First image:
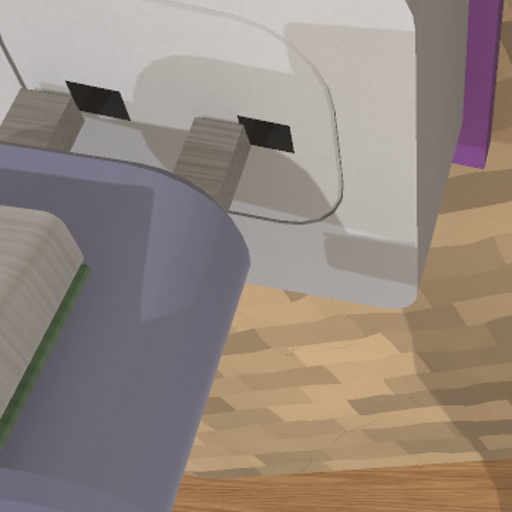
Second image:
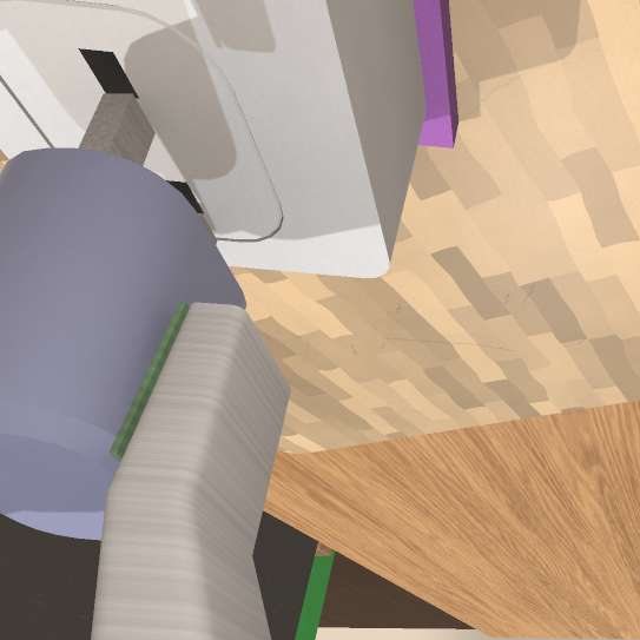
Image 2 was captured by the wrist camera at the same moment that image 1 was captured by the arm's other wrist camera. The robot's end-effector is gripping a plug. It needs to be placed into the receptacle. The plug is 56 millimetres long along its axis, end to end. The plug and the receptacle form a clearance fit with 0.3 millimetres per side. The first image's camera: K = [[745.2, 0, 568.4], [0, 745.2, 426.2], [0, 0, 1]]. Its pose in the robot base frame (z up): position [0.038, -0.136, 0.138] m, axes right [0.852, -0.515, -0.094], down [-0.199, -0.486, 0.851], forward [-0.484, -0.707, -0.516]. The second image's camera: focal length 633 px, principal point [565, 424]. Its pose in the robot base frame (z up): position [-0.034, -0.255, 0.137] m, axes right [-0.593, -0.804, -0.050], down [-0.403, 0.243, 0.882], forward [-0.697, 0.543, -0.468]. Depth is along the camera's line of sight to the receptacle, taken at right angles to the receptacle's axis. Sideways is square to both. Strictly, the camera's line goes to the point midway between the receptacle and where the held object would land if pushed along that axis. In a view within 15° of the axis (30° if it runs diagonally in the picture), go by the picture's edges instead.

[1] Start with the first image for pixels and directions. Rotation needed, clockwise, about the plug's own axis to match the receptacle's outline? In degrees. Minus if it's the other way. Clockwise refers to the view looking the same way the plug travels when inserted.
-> 1
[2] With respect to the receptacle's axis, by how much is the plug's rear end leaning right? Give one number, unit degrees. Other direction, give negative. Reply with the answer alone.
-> 5
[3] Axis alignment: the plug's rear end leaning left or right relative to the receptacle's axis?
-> Right
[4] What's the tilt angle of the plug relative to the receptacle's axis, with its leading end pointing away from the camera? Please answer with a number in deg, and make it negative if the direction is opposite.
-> -5
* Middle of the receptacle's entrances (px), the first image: [183, 118]
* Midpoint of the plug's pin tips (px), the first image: [140, 115]
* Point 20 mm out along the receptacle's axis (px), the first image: [123, 223]
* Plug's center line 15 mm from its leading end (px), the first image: [102, 203]
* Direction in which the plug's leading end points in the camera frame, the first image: [0.09, -0.91, 0.41]
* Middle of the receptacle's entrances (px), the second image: [149, 141]
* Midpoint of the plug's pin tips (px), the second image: [168, 173]
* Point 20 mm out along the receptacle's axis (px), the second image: [98, 237]
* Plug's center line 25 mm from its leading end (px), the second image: [126, 292]
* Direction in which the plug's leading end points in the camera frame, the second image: [-0.07, -0.87, 0.48]
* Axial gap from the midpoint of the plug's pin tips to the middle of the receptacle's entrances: 0.1 cm
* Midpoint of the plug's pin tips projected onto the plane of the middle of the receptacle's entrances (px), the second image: [169, 171]
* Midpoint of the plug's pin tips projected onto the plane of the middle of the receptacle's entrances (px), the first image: [142, 112]
